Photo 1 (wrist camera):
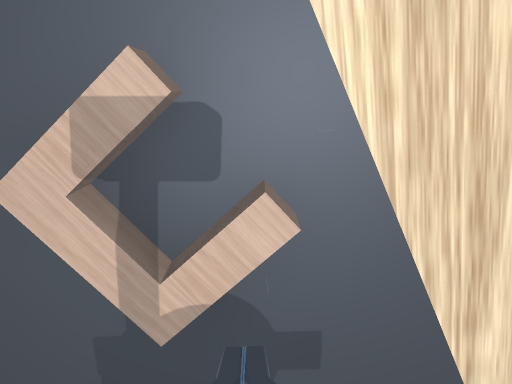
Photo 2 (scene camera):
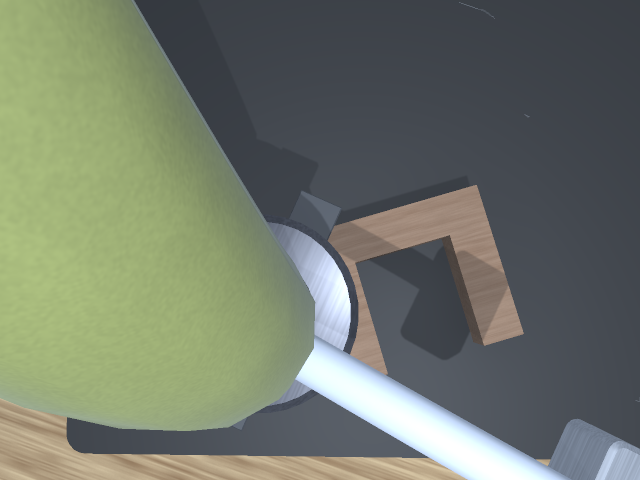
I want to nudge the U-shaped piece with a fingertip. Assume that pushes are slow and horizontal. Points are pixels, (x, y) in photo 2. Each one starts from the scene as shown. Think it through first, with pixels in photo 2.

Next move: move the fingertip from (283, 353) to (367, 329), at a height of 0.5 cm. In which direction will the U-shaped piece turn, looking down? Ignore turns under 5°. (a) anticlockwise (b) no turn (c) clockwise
Center of mass: (406, 271)
Looking along the push, its line passes 2.9 cm right of the center of mass.
Pushing on the right turns it counterclockwise.
Answer: a

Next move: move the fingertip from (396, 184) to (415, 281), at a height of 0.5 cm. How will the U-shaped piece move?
Center of mass: (406, 271)
Looking along the push, its line passes 0.6 cm left of the center of mass.
Pushing on the left turns it clockwise.
Answer: It slides, and turns clockwise by about 10° (seen from above).

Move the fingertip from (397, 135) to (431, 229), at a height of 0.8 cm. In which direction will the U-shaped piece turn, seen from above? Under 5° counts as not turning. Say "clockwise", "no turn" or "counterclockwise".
Center of mass: (406, 271)
Looking along the push, its line passes 2.5 cm left of the center of mass.
Pushing on the left turns it clockwise.
Answer: clockwise

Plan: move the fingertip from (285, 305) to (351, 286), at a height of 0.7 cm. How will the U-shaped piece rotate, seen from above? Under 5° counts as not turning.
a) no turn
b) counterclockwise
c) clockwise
Center of mass: (406, 271)
Looking along the push, its line passes 0.1 cm left of the center of mass.
That leaves almost no lever to turn it.
Answer: a

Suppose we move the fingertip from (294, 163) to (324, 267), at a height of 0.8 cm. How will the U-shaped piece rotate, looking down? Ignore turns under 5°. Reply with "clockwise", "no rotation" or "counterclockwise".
Center of mass: (406, 271)
Looking along the push, its line passes 4.9 cm right of the center of mass.
Pushing on the right turns it counterclockwise.
Answer: counterclockwise

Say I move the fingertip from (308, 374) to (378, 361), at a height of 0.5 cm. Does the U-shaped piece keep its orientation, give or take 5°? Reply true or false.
Center of mass: (406, 271)
Looking along the push, its line passes 5.3 cm right of the center of mass.
Pushing on the right turns it counterclockwise.
Answer: false

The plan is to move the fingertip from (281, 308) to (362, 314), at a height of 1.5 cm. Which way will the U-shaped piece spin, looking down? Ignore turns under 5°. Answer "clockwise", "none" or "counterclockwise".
Center of mass: (406, 271)
Looking along the push, its line passes 2.9 cm right of the center of mass.
Pushing on the right turns it counterclockwise.
Answer: counterclockwise
